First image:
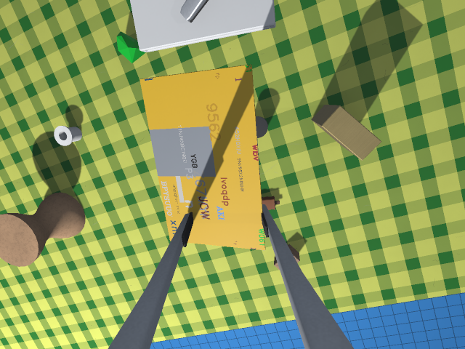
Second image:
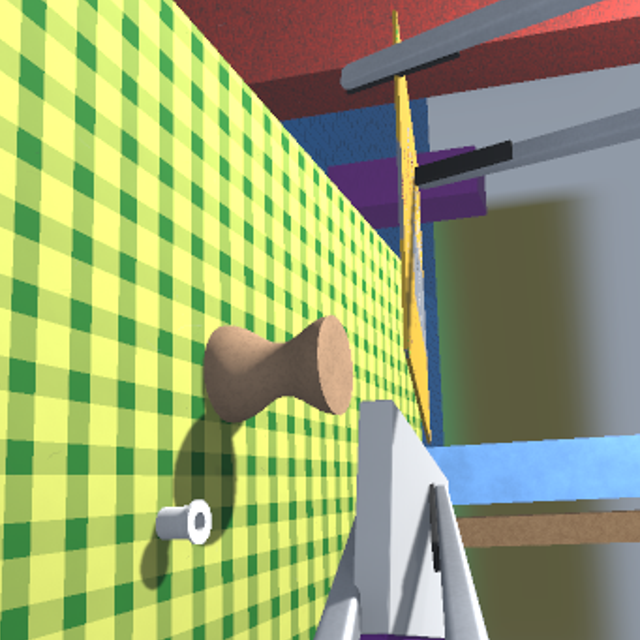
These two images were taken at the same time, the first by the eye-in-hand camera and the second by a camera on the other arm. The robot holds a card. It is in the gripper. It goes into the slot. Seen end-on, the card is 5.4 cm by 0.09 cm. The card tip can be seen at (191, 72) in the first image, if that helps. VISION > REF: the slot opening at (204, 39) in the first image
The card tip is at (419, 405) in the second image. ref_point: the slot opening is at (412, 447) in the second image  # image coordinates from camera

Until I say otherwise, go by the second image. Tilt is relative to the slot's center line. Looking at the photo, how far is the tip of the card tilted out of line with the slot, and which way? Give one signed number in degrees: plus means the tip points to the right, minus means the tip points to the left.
2°
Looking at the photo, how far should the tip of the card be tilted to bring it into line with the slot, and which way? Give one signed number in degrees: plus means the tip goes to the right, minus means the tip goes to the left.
-2°
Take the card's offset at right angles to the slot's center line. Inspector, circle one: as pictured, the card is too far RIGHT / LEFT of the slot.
Right
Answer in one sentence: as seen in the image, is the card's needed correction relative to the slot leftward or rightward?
Its needed correction is leftward.
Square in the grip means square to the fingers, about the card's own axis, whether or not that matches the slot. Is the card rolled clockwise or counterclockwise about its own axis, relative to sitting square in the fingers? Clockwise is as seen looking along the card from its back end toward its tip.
Counterclockwise
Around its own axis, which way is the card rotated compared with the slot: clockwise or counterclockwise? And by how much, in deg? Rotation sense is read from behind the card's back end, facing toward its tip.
6 deg counterclockwise
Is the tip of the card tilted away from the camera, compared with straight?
No
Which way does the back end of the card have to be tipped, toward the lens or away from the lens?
Toward the lens
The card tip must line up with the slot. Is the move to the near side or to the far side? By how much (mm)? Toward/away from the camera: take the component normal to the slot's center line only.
7.8 mm to the near side
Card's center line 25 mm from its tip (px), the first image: (199, 129)
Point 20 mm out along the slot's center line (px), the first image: (211, 89)
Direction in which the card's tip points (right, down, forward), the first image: [-0.10, -0.95, -0.29]
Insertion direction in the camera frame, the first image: [-0.12, -0.97, -0.23]
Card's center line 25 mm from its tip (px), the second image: (415, 303)
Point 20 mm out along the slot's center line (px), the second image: (413, 355)
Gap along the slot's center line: 11.7 mm
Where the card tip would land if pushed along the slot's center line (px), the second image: (419, 457)
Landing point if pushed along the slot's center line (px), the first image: (187, 43)
